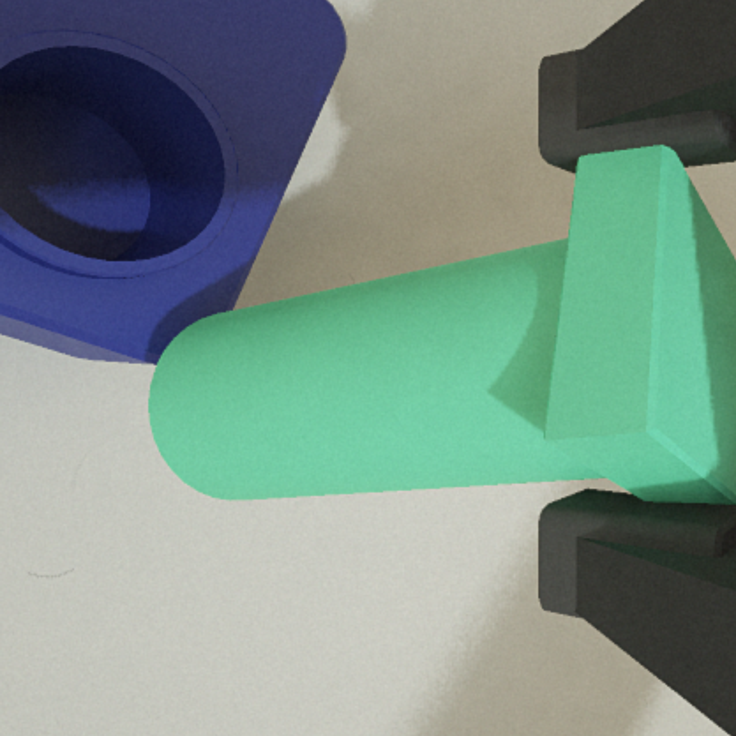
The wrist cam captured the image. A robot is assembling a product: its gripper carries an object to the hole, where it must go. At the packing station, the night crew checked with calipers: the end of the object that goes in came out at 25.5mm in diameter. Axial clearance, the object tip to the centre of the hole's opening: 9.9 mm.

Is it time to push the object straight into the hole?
Not yet. Tilt the object's tail end 5° toward the bottom of the picture and 15° nearer to the camera, pivoting on its leading end. Shift the object 34.4 mm toward the top of the picture and 6.2 mm nearer to the camera. Then slide it straight in.
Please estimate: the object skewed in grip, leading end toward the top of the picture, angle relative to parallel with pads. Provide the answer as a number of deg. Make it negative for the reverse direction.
-8
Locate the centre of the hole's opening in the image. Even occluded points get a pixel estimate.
(112, 156)
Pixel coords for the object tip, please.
(245, 404)
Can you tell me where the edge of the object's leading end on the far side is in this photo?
(319, 384)
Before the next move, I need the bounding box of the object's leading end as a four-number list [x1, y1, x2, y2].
[148, 312, 321, 500]
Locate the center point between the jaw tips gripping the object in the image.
(564, 333)
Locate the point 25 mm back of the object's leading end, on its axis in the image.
(387, 384)
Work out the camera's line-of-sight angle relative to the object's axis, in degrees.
37
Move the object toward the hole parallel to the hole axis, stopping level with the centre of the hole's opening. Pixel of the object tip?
(214, 400)
